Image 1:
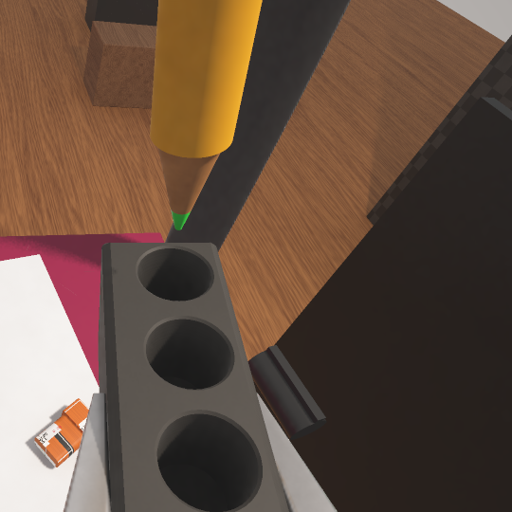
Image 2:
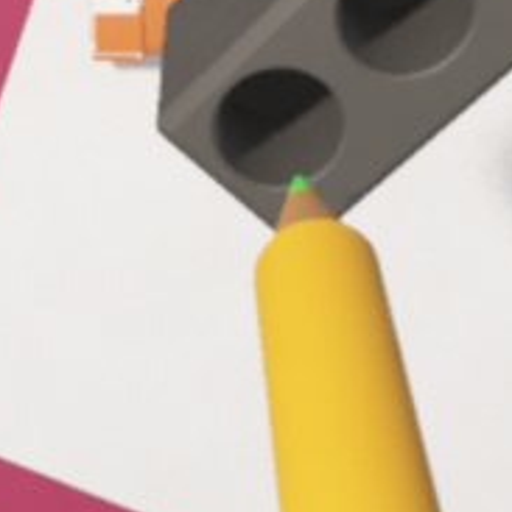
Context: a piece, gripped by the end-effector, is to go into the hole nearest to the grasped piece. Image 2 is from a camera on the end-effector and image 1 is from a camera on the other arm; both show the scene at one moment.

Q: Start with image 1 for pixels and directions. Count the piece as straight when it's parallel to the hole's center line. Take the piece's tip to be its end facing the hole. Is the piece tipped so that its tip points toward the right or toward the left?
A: Its tip points toward the right.
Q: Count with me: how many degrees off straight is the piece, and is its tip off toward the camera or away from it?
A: 2 degrees, away from the camera.
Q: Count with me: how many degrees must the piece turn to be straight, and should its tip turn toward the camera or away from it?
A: 2 degrees, toward the camera.
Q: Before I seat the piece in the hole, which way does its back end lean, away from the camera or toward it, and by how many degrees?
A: Toward the camera, by 2 degrees.
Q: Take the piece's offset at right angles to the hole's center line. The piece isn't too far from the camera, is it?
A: No, it isn't.
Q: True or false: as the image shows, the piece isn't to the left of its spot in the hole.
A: False
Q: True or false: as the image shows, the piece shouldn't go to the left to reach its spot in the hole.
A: True
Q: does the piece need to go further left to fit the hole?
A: no
